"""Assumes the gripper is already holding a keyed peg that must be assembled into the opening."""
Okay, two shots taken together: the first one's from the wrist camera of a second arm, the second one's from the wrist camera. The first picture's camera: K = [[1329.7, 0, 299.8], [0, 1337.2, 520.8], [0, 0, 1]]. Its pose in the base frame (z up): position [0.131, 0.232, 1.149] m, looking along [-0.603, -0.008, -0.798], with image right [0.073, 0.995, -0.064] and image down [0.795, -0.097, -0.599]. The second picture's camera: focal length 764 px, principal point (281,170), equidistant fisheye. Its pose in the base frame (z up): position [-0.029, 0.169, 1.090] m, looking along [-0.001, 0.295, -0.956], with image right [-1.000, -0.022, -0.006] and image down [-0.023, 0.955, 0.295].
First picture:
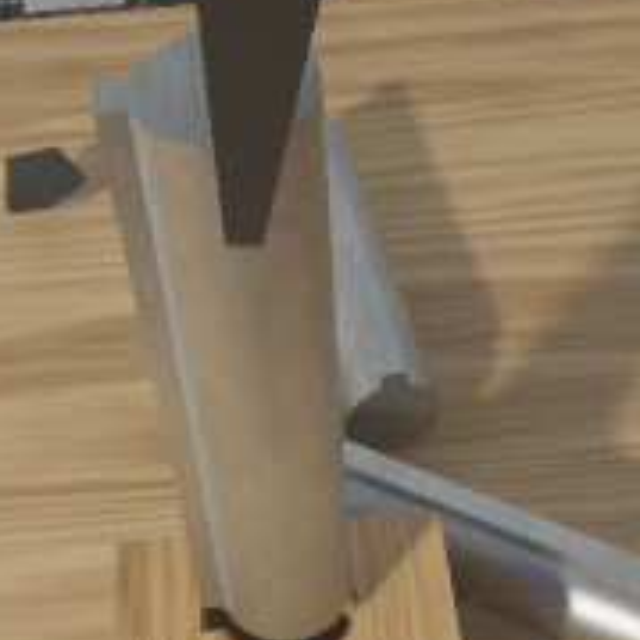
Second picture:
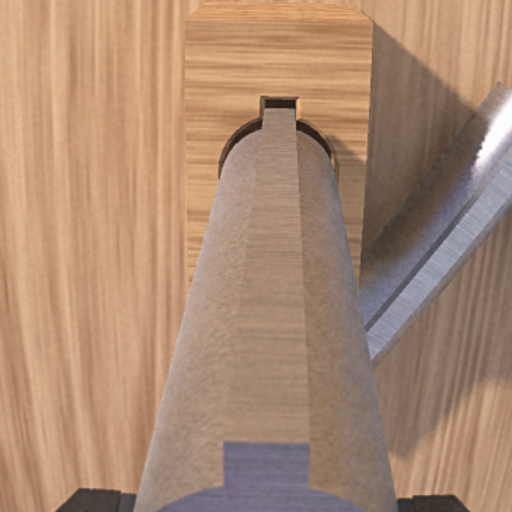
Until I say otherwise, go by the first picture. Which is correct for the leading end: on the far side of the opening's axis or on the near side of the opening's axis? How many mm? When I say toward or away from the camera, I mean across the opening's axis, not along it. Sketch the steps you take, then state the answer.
The first picture: leading end at (286,586), opening at (289,604)
The second picture: leading end at (278,182), opening at (278,173)
Let g be the gap along the axis, d the offset away from the first picture's camera, and s the offset to the right in the first picture
s ≈ 0.0 mm
In the first picture it looks 3.9 mm out along the axis: 0.55 g + 0.83 d = 3.9
In the second picture it looks -0.1 mm across the axis (right is positive): 1.0 d + 0.05 s = -0.1
Solving: g = 7.2 mm, d = -0.1 mm
Answer: 0.1 mm to the near side

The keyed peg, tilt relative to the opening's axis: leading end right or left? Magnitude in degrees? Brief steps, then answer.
Leading end at (286,586)
50 mm back along its center line: (267,431)
If it were straight, that would be at (267,431)
The difference has a component of 0.3 px right
At about 5.49 px/mm, that's 0.3 / 5.49 = 0.1 mm
Its tail end leans asin(0.1 / 50) = 0° that way
Answer: 0 degrees
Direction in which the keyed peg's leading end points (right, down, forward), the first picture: [0.06, 0.60, 0.80]
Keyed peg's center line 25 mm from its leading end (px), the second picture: (276,220)
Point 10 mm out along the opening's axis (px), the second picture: (278,186)
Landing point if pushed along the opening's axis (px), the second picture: (278,173)
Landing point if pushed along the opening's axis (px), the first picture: (289,605)
